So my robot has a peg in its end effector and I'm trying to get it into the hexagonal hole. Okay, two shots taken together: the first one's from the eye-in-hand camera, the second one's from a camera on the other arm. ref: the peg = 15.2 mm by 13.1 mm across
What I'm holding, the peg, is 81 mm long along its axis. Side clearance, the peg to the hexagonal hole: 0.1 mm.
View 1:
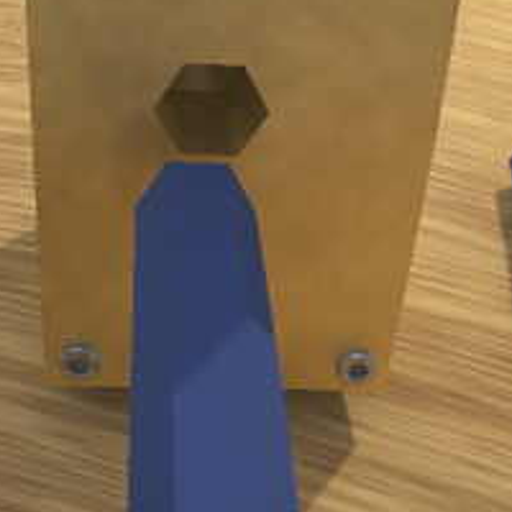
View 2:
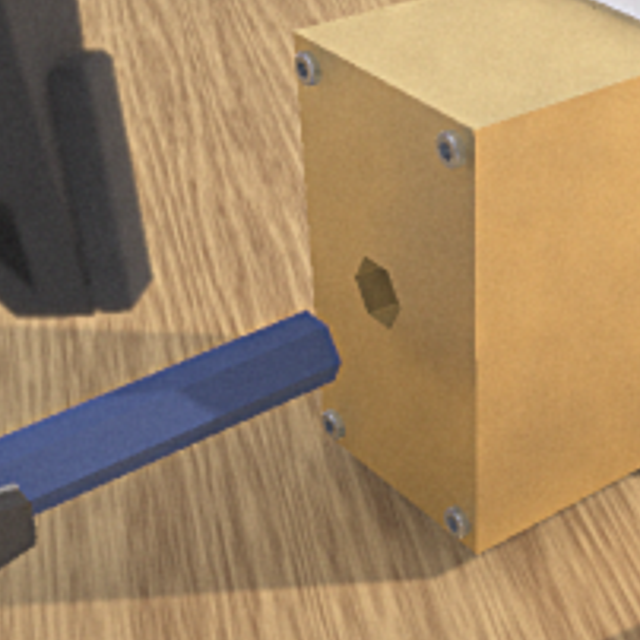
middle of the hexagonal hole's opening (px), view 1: (211, 110)
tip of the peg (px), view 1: (195, 207)
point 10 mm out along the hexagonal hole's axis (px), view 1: (218, 139)
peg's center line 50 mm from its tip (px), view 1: (213, 494)
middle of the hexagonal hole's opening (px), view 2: (377, 292)
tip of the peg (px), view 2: (320, 345)
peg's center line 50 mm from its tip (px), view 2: (83, 448)
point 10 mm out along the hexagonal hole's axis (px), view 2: (335, 309)
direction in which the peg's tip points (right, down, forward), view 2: [0.75, -0.39, 0.54]
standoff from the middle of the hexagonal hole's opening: 12 mm
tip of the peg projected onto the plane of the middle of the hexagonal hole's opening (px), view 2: (371, 324)
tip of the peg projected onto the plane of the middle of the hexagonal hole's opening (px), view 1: (189, 167)

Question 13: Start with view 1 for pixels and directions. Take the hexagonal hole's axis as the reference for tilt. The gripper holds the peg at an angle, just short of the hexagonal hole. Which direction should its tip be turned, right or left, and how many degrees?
Left, 2 degrees

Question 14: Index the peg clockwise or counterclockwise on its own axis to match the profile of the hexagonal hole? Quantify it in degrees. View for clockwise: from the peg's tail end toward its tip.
0 deg

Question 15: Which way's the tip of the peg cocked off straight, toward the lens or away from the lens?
Toward

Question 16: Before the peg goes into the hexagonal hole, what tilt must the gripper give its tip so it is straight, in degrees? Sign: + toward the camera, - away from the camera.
-3°

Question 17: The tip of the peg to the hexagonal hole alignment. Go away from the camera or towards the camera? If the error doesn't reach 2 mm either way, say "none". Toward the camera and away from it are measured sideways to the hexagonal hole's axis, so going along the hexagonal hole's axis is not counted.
towards

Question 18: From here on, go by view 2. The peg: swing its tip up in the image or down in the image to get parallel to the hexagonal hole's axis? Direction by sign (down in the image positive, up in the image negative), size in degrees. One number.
1

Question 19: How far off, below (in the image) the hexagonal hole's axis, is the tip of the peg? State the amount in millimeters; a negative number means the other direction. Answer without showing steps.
5

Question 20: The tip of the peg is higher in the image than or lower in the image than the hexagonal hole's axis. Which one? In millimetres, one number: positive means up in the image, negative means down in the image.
-5
